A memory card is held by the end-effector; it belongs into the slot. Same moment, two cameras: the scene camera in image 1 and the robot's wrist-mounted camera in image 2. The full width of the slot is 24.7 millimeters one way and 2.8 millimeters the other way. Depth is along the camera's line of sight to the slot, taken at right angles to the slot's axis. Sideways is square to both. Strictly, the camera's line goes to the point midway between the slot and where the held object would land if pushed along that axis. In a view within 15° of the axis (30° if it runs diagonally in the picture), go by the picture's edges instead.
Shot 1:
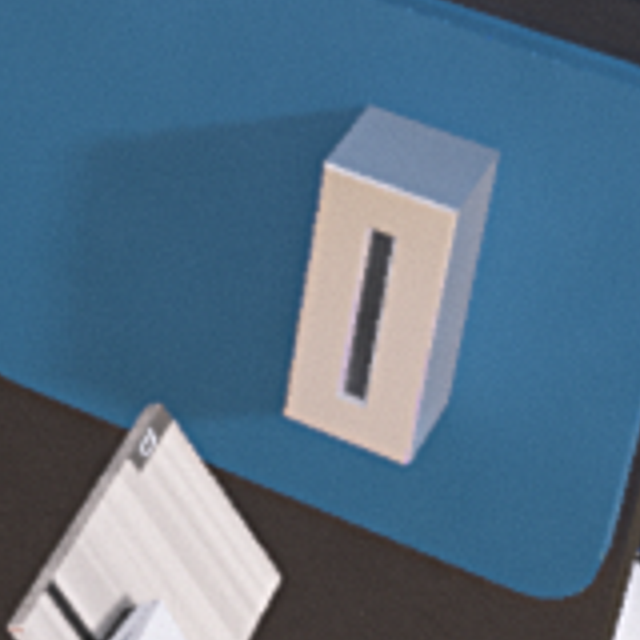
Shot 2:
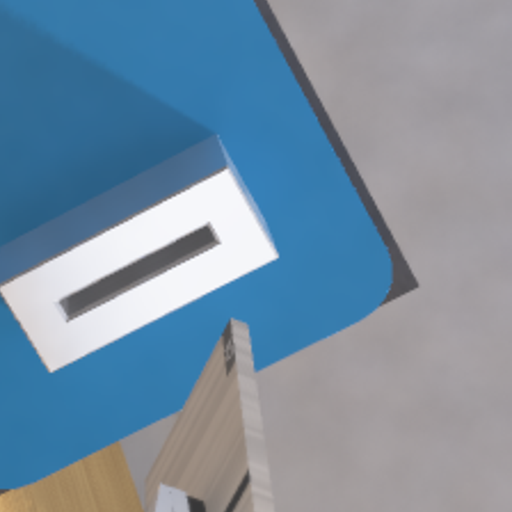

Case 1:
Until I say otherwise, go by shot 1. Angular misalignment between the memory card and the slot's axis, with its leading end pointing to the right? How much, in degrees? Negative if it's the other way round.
-4
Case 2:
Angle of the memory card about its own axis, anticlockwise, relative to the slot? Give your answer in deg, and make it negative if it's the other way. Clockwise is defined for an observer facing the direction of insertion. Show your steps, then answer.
Across its leading end, its midline runs from (154, 404) to (273, 577)
Matched to the slot, that would run from (223, 411) to (206, 568)
So it's rolled about 38° anticlockwise
=> +38
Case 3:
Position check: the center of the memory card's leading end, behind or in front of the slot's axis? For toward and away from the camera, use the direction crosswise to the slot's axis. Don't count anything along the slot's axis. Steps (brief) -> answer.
Shot 1: leading end at (214, 492), slot at (366, 319)
Shot 2: leading end at (194, 403), slot at (137, 272)
Let g be the gap along the axis, d the offset away from shot 1's camera, and s the offset to the right in shot 1
s ≈ -2.5 mm
In shot 1 it looks 23.7 mm out along the axis: 0.66 g + 0.75 d = 23.7
In shot 2 it looks 4.5 mm across the axis (right is positive): -1.0 d + 0.03 s = 4.5
Solving: g = 41.1 mm, d = -4.6 mm
=> In front
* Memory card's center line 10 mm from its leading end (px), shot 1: (176, 559)
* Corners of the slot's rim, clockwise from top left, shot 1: (370, 231), (392, 239), (362, 403), (340, 394)
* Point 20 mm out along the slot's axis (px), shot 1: (297, 417)
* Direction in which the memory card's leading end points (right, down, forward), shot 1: [0.42, -0.53, 0.74]
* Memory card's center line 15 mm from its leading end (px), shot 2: (200, 491)
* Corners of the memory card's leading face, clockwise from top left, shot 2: (230, 316), (247, 323), (161, 485), (144, 479)
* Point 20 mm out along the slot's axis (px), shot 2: (146, 339)
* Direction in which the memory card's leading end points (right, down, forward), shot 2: [0.05, -0.34, 0.94]
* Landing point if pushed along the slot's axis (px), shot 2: (165, 251)
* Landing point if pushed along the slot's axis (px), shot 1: (365, 281)
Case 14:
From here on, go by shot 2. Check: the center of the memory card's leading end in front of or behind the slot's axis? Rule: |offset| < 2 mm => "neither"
In front
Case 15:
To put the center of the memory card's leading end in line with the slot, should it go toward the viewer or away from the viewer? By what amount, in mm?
Away, 2.5 mm
